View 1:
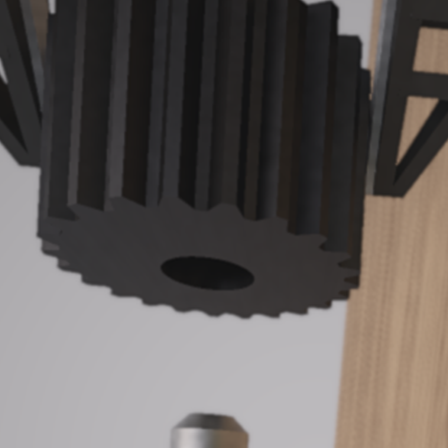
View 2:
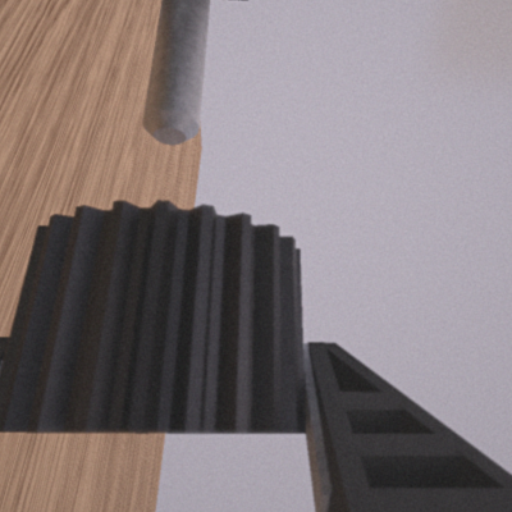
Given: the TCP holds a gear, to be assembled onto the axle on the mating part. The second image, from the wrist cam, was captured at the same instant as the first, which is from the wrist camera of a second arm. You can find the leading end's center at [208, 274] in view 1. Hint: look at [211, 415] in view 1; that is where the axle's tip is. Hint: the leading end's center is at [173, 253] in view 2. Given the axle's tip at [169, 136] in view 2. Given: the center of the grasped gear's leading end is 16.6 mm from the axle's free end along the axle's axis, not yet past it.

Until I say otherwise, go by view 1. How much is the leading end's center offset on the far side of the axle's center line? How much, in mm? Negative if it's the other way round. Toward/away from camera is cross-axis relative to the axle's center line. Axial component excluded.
4.2

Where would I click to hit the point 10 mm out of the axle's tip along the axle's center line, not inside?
[216, 323]

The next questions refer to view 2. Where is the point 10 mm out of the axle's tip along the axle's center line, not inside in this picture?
[162, 197]

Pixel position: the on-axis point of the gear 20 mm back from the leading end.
[156, 415]

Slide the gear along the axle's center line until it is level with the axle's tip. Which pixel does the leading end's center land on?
[183, 150]

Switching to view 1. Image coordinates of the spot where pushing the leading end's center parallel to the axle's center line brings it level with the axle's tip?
[200, 418]
